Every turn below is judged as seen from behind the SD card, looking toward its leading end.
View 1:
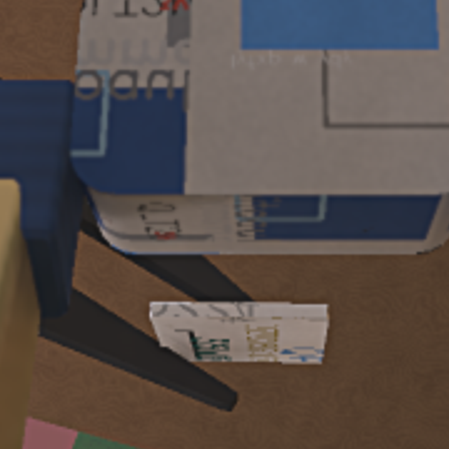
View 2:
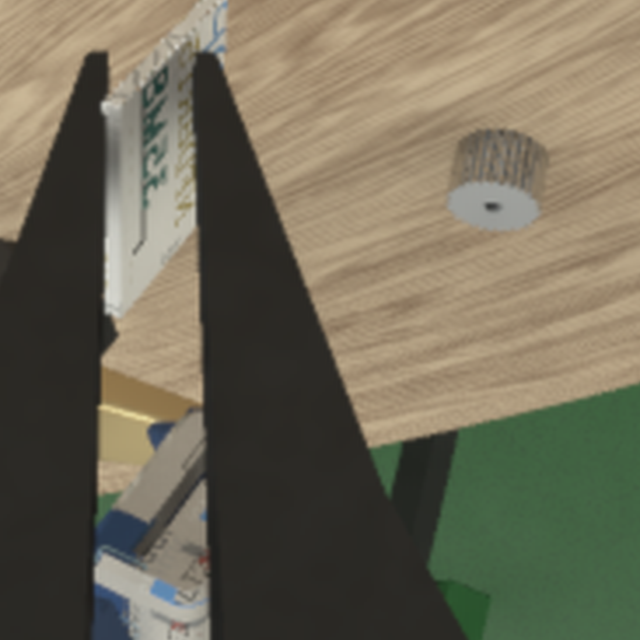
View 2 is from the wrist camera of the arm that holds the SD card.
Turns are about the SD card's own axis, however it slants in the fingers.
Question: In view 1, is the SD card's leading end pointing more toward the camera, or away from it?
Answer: toward
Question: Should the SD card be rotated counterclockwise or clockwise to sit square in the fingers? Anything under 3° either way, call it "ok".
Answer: counterclockwise
